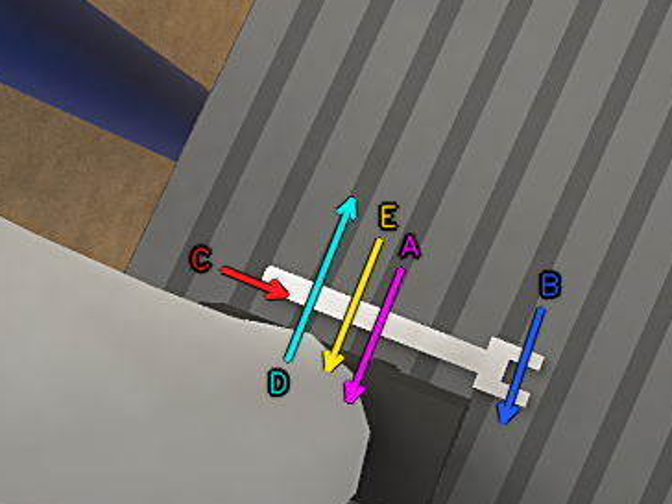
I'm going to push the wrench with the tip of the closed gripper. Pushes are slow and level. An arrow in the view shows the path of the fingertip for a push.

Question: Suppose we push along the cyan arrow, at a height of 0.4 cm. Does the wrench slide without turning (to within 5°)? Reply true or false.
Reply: false

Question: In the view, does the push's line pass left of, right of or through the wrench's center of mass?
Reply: Left of it

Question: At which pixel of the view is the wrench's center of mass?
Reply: [412, 333]

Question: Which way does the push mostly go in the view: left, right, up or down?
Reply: up
